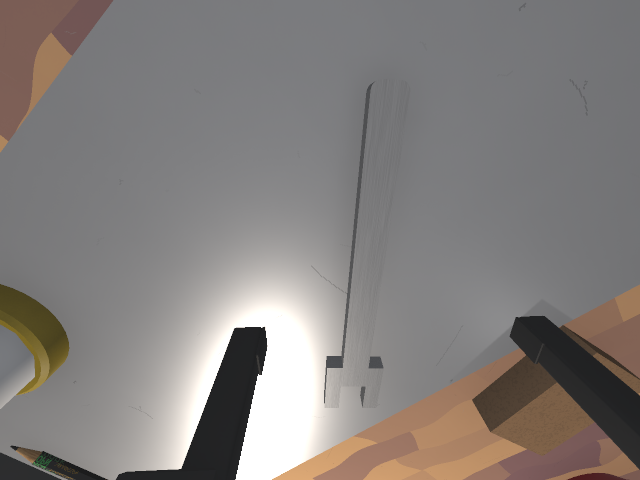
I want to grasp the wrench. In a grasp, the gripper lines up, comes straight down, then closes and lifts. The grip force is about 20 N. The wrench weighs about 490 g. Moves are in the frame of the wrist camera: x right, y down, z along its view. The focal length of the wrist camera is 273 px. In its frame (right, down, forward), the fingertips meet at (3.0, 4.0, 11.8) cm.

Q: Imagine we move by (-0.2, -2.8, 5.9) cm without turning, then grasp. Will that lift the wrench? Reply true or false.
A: true
